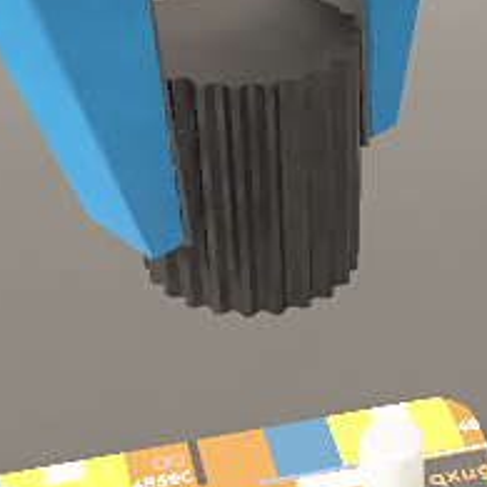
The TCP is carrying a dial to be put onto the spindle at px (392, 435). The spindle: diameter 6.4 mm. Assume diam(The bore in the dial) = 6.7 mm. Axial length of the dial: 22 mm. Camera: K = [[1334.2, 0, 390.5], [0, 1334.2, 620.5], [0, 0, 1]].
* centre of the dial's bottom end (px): [252, 254]
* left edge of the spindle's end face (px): [366, 436]
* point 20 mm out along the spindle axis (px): [394, 265]
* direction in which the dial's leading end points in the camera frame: [-0.03, 0.68, 0.73]
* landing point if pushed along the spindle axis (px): [260, 348]
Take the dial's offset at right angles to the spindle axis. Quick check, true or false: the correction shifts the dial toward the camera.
True
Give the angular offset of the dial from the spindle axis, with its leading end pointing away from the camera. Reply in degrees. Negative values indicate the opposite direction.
-3
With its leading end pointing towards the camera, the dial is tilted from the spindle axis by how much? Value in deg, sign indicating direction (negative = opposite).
3
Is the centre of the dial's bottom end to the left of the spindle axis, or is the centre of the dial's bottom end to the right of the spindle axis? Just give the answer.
left
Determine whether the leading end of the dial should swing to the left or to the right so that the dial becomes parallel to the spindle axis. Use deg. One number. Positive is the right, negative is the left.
1
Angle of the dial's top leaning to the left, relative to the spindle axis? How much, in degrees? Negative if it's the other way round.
-1
